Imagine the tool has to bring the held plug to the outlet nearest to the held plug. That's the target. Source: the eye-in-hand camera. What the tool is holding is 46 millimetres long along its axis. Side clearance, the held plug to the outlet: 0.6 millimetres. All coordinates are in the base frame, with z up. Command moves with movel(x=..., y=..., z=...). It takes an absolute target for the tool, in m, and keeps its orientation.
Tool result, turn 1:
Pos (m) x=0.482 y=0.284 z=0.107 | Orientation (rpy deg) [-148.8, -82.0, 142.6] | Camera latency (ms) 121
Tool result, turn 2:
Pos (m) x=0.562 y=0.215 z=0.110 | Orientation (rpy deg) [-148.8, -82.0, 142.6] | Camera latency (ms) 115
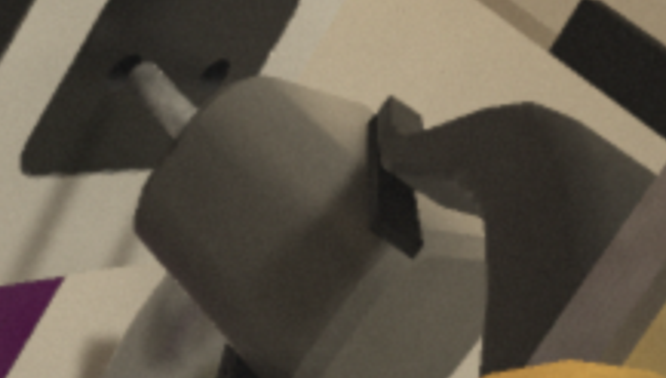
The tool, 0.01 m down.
movel(x=0.562, y=0.215, z=0.100)
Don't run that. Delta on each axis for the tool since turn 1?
x=0.080 y=-0.069 z=0.003
